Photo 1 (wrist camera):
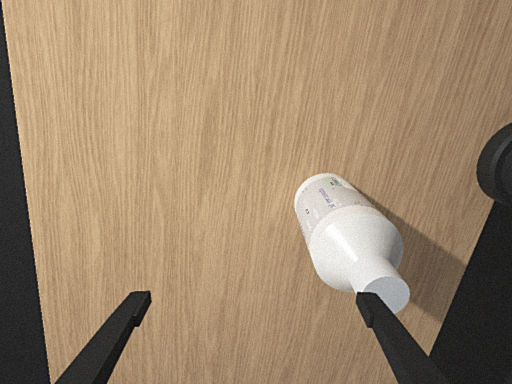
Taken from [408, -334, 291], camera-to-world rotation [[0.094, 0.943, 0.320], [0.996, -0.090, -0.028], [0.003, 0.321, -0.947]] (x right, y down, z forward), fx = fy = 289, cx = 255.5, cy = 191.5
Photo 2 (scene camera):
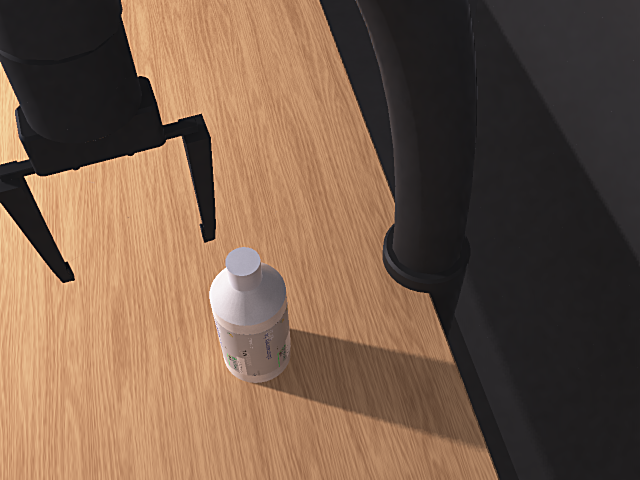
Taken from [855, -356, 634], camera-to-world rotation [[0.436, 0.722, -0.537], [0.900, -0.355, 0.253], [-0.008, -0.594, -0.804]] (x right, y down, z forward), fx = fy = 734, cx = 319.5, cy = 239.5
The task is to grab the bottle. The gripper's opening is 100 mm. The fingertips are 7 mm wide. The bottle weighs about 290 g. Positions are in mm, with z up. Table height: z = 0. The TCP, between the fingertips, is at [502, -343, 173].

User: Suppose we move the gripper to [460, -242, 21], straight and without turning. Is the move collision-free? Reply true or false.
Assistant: true

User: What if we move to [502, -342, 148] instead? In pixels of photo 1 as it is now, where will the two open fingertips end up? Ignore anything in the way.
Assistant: [168, 266] and [342, 267]

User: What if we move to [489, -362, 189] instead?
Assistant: [90, 299] and [325, 300]
